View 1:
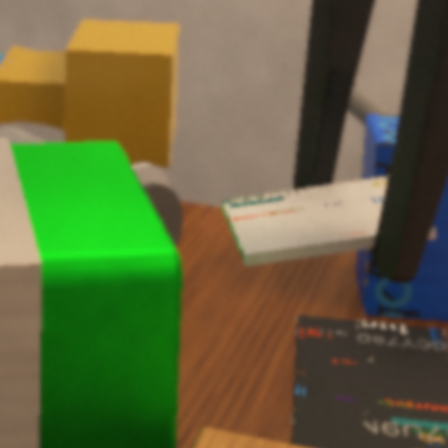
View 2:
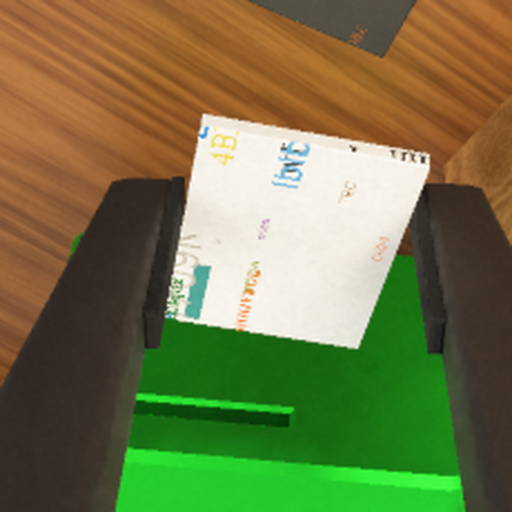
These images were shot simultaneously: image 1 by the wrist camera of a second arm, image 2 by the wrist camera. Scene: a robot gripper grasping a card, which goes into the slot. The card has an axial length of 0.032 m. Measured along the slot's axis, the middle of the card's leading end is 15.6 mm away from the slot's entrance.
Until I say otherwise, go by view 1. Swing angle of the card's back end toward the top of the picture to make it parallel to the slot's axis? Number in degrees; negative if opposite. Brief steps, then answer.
Leading end at [233, 231]
20 mm back along its center line: [345, 215]
If it were straight, that would be at [342, 227]
The difference has a component of 11.9 px toward the top of the picture
At about 5.76 px/mm, that's 11.9 / 5.76 = 2.1 mm
Its back end leans asin(2.1 / 20) = 6° that way, so its leading end points toward the bottom of the picture
Answer: -6
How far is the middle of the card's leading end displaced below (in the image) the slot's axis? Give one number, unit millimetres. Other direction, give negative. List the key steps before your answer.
Leading end at [233, 231], slot at [137, 220]
Gap along the axis ≈ 15.6 mm
Pushed straight in, it lands at [145, 235]
Its miss has a component of 15.3 px toward the bottom of the picture
Scale that way ≈ 5.78 px/mm
Offset = 15.3 / 5.78 = 2.6 mm
Answer: 2.6
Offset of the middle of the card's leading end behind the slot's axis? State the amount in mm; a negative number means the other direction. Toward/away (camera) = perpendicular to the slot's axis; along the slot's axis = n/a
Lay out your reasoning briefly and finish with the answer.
View 1: leading end at [233, 231], slot at [137, 220]
View 2: leading end at [262, 327], slot at [197, 409]
Let g be the gap along the axis, d the offset away from view 1's camera, and s the offset downward in view 1
s ≈ 2.7 mm
In view 1 it looks 16.5 mm out along the axis: 0.98 g - 0.18 d = 16.5
In view 2 it looks 7.1 mm across the axis (right is positive): -0.91 d + 0.41 s = 7.1
Solving: g = 15.6 mm, d = -6.6 mm
Answer: -6.6
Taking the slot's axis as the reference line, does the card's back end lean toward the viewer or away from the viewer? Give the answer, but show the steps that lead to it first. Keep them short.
Leading end at [233, 231]
20 mm back along its center line: [345, 215]
If it were straight, that would be at [342, 227]
The difference has a component of 5.8 px toward the viewer
At about 1.96 px/mm, that's 5.8 / 1.96 = 3.0 mm
Its back end leans asin(3.0 / 20) = 9° that way, so its leading end points away from the viewer
Answer: toward
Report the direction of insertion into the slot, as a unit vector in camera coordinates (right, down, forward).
[-0.99, 0.01, -0.15]
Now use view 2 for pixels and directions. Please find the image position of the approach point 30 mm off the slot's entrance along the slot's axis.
[211, 230]
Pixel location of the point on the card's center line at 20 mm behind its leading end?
[294, 218]
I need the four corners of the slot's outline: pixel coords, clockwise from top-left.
[106, 394], [290, 410], [290, 424], [103, 407]
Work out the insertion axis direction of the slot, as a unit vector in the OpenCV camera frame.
[-0.10, 0.78, 0.62]
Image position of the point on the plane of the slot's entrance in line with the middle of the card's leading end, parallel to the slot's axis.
[251, 414]
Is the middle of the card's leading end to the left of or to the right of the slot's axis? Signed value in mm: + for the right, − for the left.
7.1
